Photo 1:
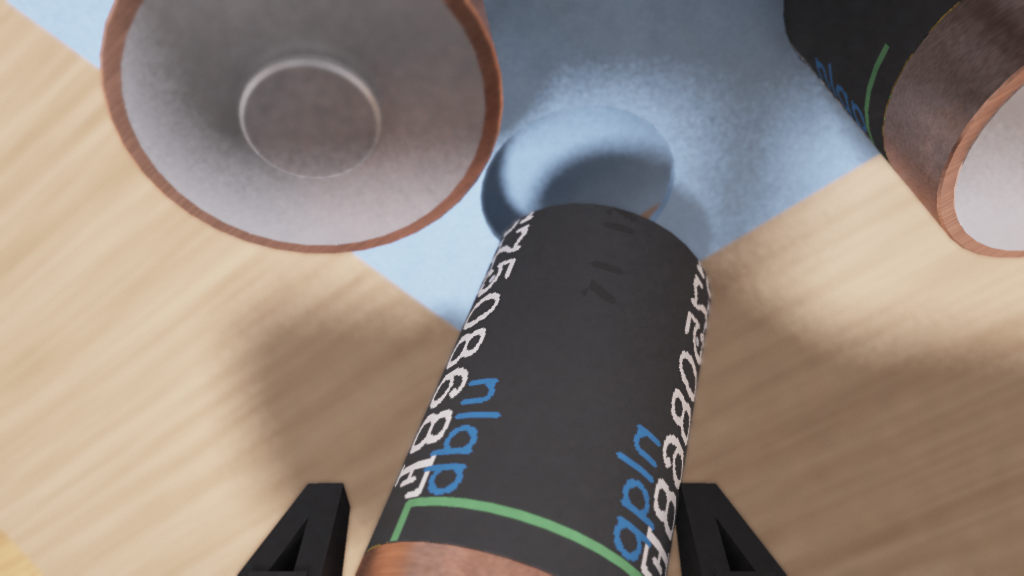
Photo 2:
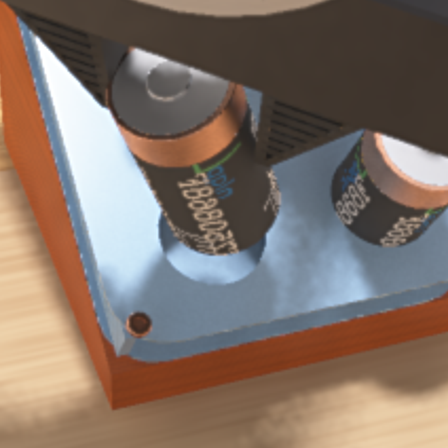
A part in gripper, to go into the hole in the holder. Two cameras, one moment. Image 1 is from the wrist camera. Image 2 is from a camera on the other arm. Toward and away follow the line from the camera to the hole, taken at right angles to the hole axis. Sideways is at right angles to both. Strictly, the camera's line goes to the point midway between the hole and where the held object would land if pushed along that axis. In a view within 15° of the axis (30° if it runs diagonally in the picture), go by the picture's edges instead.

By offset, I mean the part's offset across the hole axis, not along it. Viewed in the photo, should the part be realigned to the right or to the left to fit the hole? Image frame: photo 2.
Right
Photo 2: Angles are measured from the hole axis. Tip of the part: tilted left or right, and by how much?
Right by 24°
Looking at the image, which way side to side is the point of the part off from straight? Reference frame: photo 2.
Right
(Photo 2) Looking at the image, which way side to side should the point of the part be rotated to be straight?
Left
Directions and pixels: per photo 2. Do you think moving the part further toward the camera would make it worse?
Yes
